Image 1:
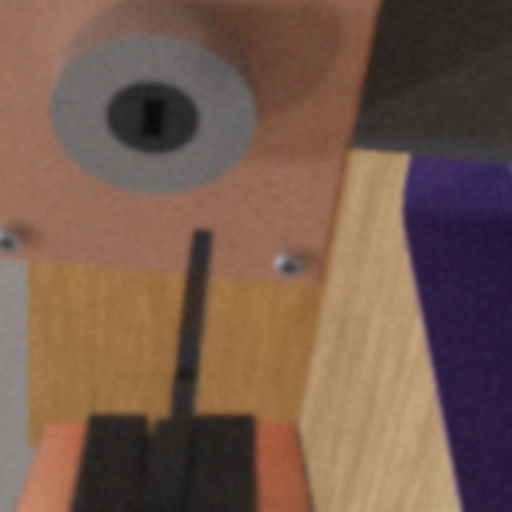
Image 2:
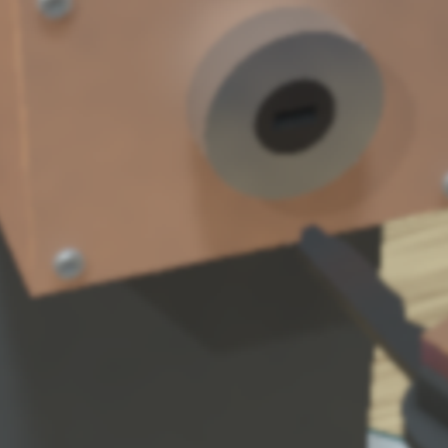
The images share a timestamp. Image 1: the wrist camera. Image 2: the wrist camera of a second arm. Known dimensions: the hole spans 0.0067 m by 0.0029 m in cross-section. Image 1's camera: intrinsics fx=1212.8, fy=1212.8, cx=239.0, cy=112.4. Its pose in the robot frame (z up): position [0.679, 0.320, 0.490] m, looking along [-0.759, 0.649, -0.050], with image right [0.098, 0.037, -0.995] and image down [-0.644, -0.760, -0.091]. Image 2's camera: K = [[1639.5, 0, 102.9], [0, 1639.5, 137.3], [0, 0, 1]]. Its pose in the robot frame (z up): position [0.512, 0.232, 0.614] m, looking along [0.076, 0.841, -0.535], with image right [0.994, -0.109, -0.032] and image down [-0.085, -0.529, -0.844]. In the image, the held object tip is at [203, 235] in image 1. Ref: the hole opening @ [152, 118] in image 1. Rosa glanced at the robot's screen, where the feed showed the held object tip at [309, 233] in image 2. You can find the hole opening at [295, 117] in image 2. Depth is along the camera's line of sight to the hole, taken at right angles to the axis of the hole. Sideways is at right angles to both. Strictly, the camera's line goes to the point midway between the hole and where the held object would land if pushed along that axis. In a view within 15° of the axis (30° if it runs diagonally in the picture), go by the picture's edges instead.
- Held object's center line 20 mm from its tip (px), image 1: [190, 351]
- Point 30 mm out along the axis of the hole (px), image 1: [133, 287]
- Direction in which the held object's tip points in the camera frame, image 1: [0.05, -0.56, 0.83]
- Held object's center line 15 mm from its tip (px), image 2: [365, 292]
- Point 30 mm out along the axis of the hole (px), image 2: [387, 236]
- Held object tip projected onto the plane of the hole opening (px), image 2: [264, 169]
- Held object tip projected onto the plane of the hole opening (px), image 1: [208, 149]
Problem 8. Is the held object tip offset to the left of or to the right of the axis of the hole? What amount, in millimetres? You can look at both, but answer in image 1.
7.8 mm right
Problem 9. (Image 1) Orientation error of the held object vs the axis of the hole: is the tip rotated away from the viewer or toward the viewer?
Away
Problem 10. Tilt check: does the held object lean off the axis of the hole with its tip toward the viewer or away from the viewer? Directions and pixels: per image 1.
Away
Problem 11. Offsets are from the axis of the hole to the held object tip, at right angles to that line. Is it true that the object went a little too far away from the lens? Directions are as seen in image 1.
Yes
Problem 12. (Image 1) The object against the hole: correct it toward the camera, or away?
toward the camera
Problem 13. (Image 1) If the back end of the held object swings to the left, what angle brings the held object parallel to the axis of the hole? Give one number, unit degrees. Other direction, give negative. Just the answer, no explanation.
-2.3
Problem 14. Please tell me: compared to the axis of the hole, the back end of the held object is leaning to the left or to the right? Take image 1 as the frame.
Left
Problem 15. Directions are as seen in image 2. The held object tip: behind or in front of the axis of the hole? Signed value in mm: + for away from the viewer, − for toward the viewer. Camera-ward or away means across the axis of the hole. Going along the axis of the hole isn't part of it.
+4.3
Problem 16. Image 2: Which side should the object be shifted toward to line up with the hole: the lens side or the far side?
the lens side
